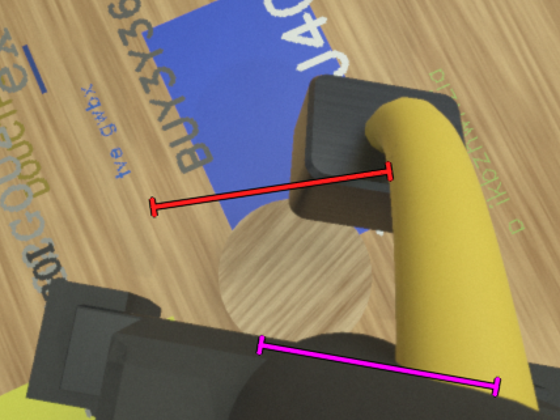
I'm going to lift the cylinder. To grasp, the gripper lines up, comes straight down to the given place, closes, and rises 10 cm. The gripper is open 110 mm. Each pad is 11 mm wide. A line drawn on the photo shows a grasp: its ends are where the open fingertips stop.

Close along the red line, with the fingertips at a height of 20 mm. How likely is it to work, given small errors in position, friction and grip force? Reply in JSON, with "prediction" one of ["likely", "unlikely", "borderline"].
{"prediction": "unlikely"}
